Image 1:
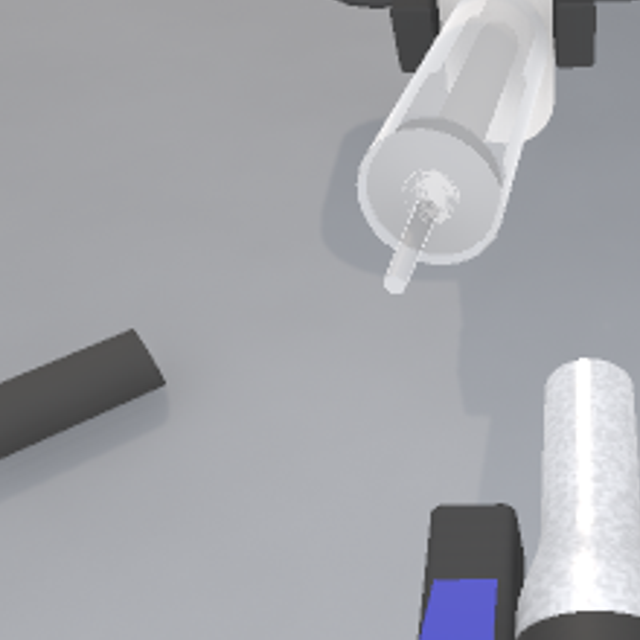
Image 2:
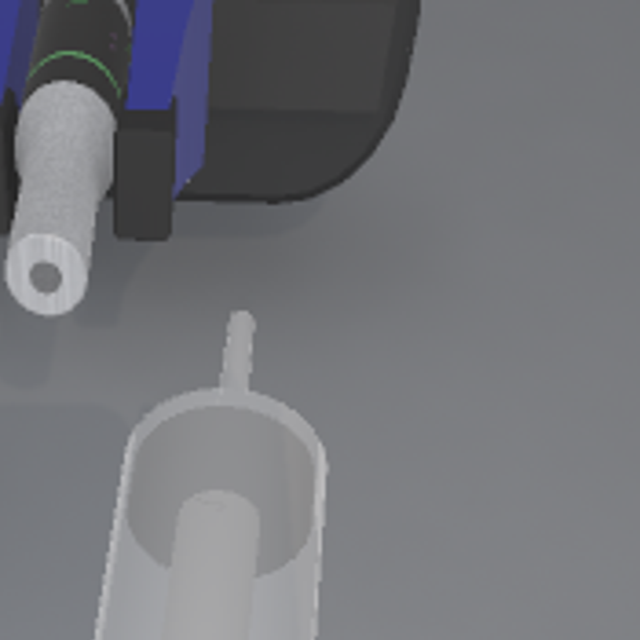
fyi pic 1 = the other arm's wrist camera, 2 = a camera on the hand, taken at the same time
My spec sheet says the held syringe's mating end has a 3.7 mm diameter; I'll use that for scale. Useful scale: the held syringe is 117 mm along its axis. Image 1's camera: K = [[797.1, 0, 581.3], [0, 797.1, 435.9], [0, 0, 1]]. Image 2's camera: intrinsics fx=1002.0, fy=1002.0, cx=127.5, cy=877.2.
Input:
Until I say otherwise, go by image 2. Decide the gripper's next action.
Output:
Swing the held syringe's rear end 3° to the right and 7° nearer to the camera, pivoting on its leading end. Move the held syringe 25.9 mm to the left and 6.7 mm further from the camera. Then push it straight in.
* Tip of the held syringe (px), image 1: (394, 284)
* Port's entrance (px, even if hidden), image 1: (589, 388)
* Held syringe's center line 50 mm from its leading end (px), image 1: (458, 134)
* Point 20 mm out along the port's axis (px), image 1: (587, 287)
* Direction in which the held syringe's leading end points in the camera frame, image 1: [-0.06, 0.68, -0.73]
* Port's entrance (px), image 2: (45, 277)
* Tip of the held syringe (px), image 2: (241, 320)
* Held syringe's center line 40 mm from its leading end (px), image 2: (211, 581)
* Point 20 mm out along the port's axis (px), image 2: (30, 370)
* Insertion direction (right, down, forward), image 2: [0.06, -0.88, 0.48]
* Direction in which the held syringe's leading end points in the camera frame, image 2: [0.13, -0.92, 0.37]
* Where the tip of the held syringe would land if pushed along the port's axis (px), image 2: (242, 248)
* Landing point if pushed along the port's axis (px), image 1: (375, 365)
